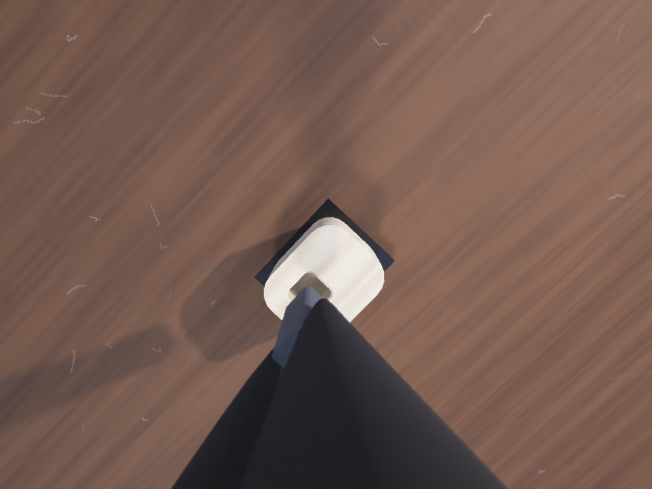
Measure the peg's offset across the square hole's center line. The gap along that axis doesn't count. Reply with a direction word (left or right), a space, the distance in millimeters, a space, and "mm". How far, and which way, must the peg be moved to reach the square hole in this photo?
left 0.6 mm

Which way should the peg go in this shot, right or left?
It should go left.

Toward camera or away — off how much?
0.6 mm away from the camera.
